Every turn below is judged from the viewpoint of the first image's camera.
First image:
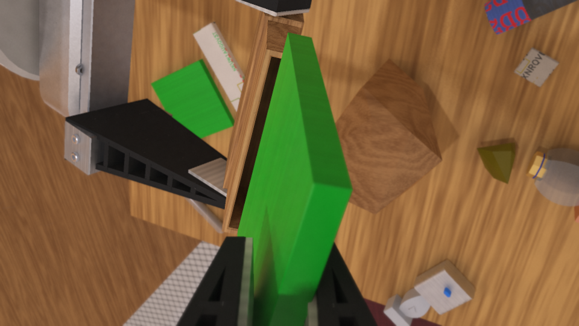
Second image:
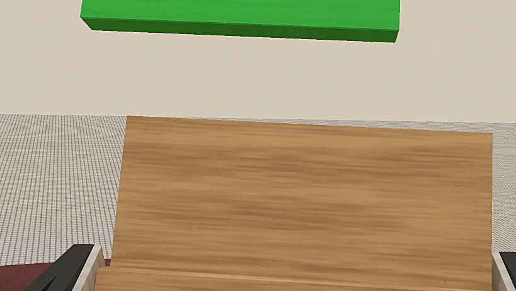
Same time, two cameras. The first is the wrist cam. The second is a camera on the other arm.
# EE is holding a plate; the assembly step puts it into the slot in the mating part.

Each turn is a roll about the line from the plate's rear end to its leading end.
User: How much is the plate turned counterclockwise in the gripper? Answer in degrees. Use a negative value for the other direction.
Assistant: -13
